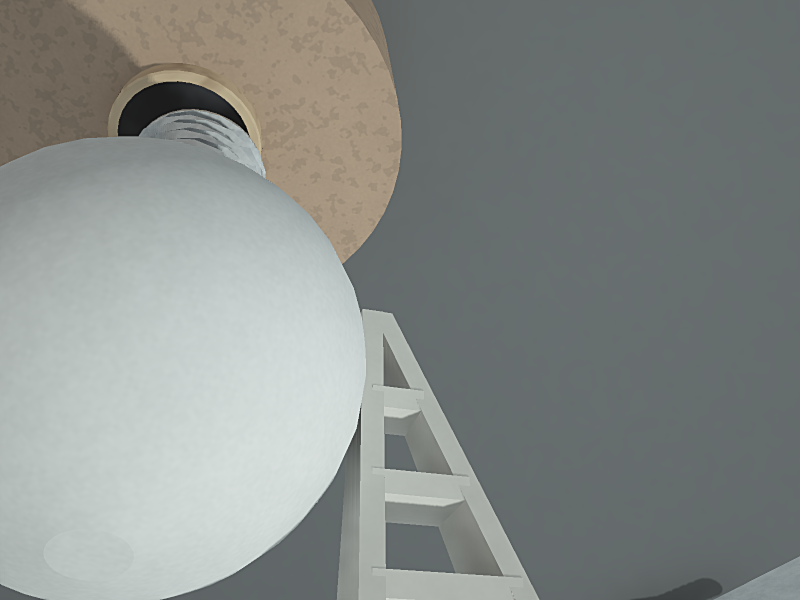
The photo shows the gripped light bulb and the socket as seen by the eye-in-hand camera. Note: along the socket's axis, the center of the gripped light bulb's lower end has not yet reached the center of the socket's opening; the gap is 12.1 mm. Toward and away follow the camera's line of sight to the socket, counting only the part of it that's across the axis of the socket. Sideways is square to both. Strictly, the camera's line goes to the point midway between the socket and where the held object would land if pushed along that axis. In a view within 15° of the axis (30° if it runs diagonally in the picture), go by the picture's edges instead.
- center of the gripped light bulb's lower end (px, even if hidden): (199,169)
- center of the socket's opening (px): (185,144)
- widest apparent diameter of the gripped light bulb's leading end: 125 px
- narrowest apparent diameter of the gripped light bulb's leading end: 106 px
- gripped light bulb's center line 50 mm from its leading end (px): (156,319)
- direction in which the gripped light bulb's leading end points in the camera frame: [-0.12, -0.57, 0.81]
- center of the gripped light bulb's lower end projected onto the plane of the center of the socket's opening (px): (208,141)

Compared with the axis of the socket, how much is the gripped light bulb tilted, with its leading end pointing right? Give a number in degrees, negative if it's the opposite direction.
0

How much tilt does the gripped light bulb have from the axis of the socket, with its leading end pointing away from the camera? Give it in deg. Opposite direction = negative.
4

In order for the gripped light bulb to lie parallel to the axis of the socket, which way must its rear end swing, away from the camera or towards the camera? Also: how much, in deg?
away, 4°

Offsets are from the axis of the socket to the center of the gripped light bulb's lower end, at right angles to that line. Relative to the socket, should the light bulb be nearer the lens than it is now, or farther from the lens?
Farther

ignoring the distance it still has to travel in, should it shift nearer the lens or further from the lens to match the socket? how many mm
further from the lens, 2 mm

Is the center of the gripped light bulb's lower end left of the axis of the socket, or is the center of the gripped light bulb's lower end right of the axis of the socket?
right
